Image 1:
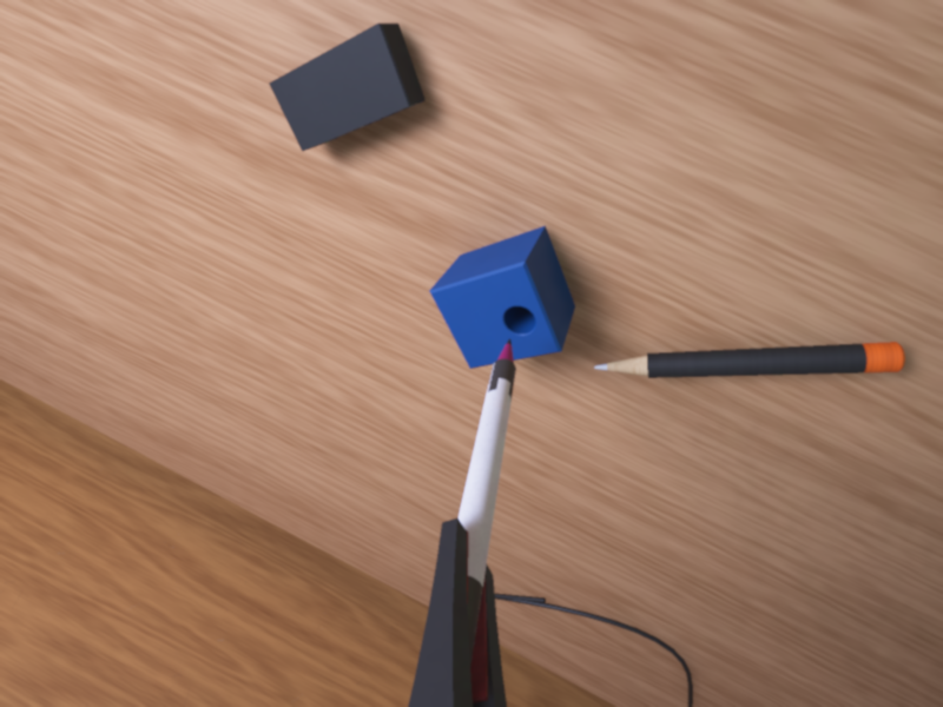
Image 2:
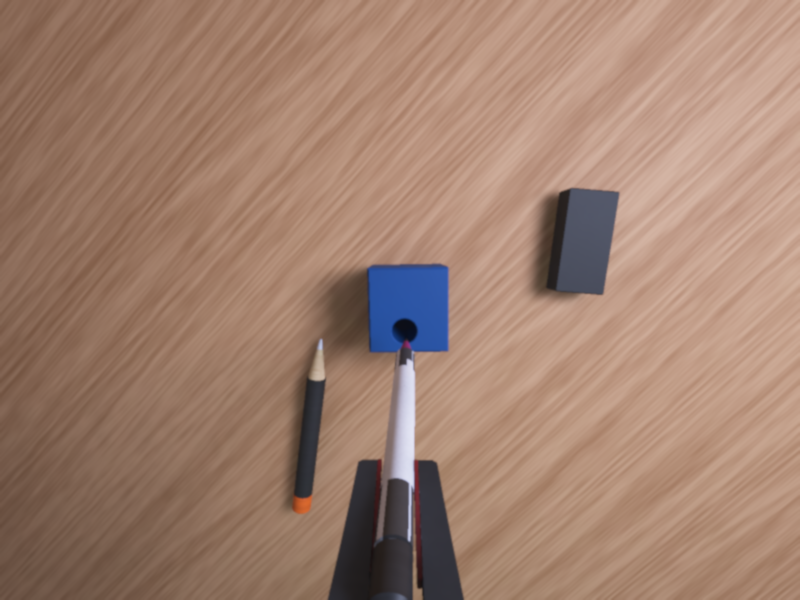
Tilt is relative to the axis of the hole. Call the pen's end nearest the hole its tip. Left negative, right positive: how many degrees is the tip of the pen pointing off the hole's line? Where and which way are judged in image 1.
-8°
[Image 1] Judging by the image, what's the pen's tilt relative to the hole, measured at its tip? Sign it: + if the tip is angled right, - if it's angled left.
-8°
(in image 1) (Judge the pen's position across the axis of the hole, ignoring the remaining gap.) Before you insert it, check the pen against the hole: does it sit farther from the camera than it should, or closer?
Closer
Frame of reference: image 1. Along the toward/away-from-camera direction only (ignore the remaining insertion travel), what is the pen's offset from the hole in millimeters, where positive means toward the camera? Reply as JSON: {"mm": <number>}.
{"mm": 1.1}
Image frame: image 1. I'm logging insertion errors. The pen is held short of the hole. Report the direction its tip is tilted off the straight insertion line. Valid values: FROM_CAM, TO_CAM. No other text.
FROM_CAM
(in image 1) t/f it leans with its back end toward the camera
true
